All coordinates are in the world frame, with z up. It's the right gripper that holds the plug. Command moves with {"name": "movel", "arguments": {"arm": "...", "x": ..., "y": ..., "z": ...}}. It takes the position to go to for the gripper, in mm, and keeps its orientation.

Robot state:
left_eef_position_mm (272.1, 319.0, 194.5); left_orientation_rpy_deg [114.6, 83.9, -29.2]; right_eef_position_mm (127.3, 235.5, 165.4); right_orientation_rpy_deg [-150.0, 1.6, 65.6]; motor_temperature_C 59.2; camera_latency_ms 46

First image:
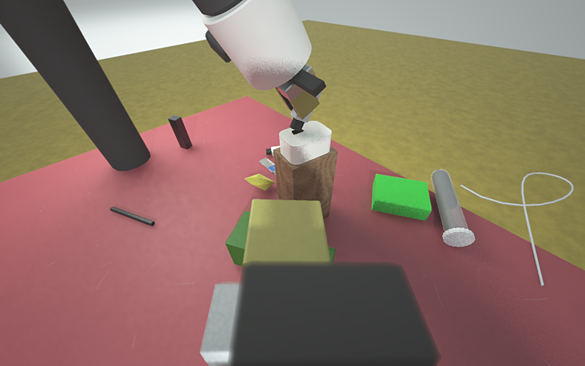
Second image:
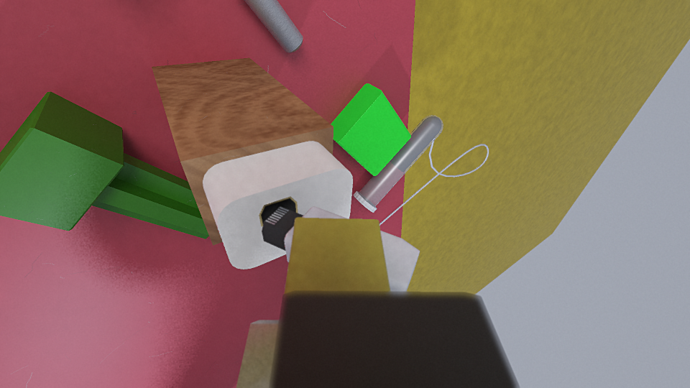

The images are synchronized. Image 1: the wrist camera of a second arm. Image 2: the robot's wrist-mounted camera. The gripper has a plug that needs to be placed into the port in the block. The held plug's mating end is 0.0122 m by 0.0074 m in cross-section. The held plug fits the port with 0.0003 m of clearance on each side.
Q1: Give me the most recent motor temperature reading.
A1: 59.2 C
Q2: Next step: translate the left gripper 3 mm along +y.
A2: {"name": "movel", "arguments": {"arm": "left", "x": 272.1, "y": 322.0, "z": 194.5}}
